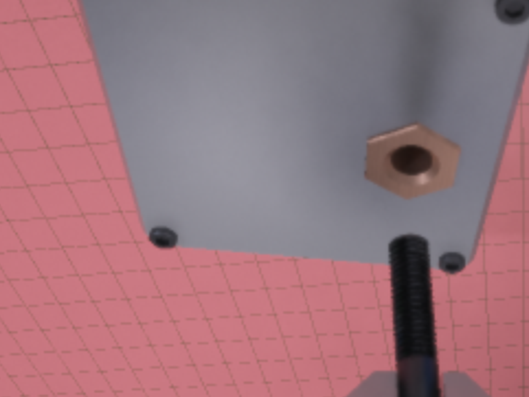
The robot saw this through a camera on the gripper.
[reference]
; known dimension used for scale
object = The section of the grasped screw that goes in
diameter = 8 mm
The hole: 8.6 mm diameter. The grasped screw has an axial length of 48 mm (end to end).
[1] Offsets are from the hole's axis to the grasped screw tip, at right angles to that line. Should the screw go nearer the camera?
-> Yes

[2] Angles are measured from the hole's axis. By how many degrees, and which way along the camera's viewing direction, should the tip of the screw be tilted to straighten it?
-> 7° away from the camera

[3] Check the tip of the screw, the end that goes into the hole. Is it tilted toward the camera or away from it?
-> Toward the camera

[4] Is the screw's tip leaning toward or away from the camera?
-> It's leaning toward the camera.

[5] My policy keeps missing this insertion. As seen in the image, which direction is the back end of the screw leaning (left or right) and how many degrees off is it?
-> Right, 5 degrees
